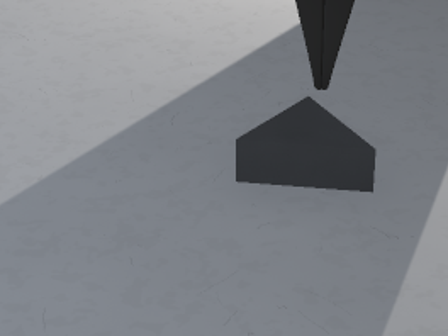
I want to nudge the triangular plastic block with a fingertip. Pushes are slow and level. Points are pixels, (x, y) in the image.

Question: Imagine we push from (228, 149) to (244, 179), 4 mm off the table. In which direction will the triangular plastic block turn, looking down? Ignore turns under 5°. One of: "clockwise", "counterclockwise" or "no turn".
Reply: counterclockwise

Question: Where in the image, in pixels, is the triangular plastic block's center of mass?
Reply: (305, 148)

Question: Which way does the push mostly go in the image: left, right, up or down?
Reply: down
